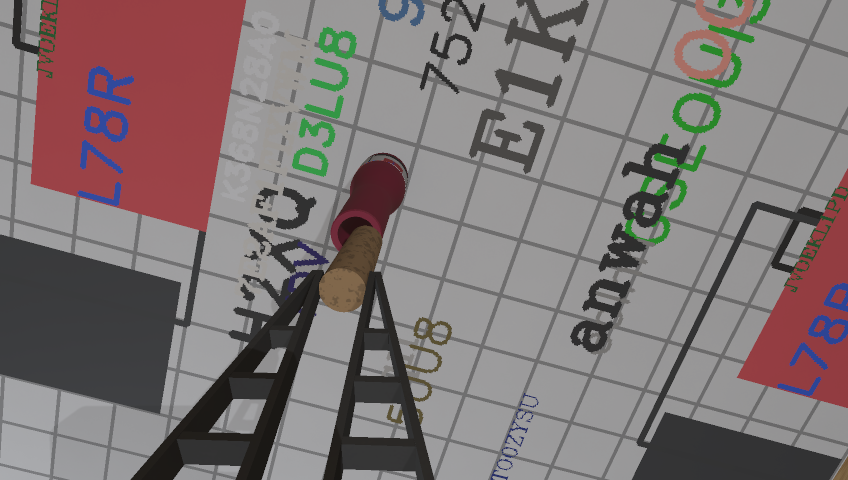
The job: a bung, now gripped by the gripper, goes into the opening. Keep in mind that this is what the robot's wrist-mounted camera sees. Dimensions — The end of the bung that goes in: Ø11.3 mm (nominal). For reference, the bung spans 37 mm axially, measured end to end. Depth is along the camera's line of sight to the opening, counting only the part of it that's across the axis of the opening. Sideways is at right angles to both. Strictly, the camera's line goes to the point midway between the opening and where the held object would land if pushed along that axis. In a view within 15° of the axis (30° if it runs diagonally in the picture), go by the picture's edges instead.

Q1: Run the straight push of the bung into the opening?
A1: Not yet. Tilt the bung's back end 2° toward the viewer, pivoting on its leading end. Shift the bung 3.6 mm to the left and 0.5 mm toward the viewer. Then push it straight in.

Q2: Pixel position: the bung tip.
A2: [366, 241]

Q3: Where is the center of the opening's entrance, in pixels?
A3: [356, 234]

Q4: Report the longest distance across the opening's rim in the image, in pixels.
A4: 38

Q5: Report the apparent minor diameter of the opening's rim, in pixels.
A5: 35

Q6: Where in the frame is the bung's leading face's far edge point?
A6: [360, 255]

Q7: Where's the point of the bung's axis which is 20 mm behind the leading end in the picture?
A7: [354, 264]

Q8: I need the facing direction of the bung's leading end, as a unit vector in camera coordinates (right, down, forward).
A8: [0.05, -0.33, 0.94]

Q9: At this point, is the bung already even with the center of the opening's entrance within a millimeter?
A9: yes

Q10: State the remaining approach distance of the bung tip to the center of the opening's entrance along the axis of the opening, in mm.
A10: 0.4 mm

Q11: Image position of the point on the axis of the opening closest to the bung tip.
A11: [356, 235]

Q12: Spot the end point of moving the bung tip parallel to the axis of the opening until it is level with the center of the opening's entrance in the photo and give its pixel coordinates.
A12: [366, 240]

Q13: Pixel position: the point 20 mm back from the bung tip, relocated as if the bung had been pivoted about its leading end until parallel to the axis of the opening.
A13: [357, 263]
